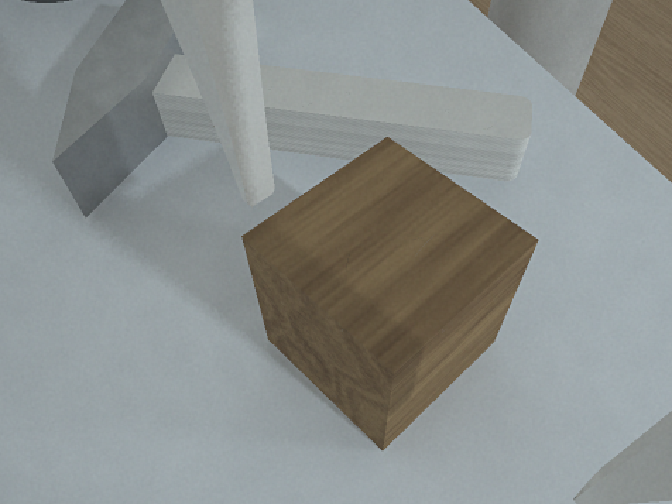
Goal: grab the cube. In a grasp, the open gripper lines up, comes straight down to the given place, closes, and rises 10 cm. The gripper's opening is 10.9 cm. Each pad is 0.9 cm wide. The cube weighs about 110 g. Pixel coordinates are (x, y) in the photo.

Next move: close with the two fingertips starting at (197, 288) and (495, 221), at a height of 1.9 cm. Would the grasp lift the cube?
No
